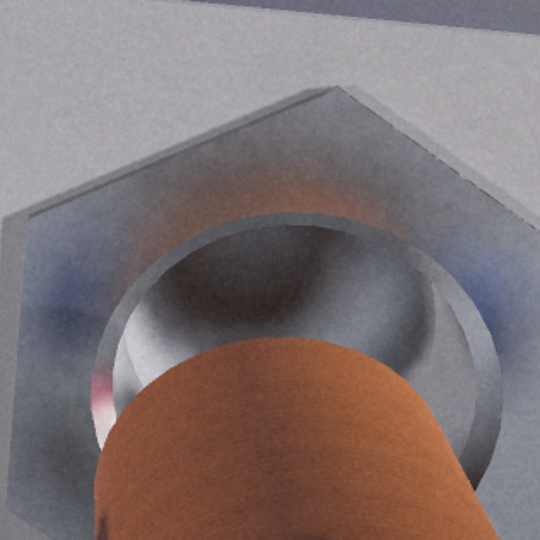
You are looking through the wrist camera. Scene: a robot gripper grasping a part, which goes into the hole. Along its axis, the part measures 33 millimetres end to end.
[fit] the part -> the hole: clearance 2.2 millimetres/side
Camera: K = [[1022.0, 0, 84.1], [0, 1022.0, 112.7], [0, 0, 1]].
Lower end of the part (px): (271, 491)
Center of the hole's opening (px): (292, 404)
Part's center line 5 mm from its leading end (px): (281, 531)
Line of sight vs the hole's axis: 29.2°
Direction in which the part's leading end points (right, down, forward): [0.00, -0.33, 0.94]
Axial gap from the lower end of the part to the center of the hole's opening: 11.0 mm
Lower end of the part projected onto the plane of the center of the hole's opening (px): (263, 427)
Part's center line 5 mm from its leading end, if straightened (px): (275, 525)
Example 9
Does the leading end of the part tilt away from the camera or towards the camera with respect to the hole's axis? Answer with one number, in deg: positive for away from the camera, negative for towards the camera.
-7.0
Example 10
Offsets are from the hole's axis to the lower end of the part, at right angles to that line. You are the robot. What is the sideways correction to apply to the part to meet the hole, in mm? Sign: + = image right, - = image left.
+3.2 mm
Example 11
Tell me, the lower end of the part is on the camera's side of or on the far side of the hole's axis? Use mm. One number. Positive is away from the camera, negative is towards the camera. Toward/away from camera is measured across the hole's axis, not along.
2.1
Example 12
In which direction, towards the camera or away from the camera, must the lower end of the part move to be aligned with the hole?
Towards
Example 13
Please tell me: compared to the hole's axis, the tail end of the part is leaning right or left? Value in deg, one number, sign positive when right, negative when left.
4.7
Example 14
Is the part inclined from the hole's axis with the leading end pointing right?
No
